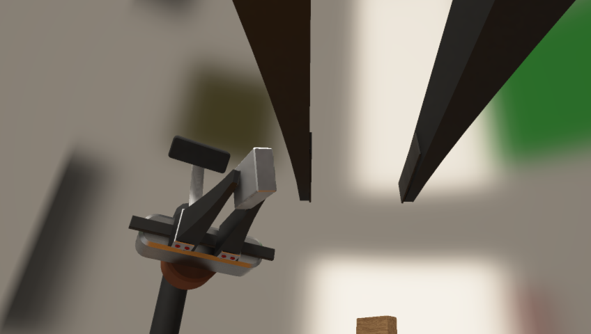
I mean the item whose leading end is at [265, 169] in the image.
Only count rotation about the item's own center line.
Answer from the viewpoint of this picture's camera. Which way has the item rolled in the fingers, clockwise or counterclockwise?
counterclockwise
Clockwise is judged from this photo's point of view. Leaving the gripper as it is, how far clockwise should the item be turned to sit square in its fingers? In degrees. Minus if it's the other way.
16
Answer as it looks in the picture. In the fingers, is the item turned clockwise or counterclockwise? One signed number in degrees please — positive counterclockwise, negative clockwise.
16
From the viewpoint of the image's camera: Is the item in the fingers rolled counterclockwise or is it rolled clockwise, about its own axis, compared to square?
counterclockwise
